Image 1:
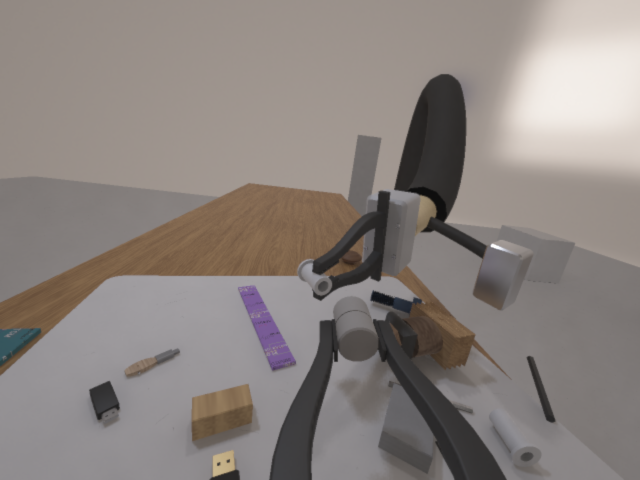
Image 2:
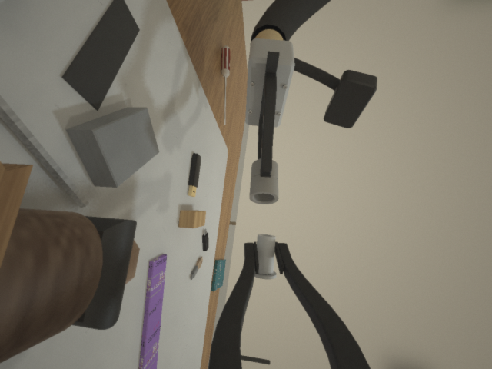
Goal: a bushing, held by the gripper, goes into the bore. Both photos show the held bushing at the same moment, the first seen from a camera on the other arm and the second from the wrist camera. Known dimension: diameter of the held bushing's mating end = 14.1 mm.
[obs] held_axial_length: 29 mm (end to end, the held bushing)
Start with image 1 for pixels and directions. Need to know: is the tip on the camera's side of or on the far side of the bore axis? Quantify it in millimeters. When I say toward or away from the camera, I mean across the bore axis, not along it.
camera's side, 7.4 mm

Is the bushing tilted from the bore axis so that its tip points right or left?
right

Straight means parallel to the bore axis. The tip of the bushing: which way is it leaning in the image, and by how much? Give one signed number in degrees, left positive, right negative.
-22°

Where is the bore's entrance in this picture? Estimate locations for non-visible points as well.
(350, 311)

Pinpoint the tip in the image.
(323, 286)

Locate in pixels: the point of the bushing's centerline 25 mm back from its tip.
(310, 272)

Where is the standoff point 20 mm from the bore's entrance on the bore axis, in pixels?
(346, 294)

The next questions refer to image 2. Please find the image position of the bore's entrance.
(263, 198)

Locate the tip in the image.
(266, 235)

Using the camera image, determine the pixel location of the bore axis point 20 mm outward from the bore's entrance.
(262, 223)

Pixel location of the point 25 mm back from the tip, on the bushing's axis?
(264, 269)

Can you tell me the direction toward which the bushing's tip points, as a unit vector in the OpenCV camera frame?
[0.09, -0.99, 0.14]

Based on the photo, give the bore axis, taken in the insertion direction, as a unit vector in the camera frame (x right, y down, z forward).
[0.08, -0.86, 0.51]

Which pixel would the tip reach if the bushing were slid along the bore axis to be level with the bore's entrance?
(267, 207)

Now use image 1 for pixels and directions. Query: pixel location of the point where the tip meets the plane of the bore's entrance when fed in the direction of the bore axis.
(324, 305)

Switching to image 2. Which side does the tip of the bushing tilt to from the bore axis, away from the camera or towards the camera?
towards

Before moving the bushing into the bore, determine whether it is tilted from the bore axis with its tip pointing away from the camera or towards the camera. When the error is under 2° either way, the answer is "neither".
towards
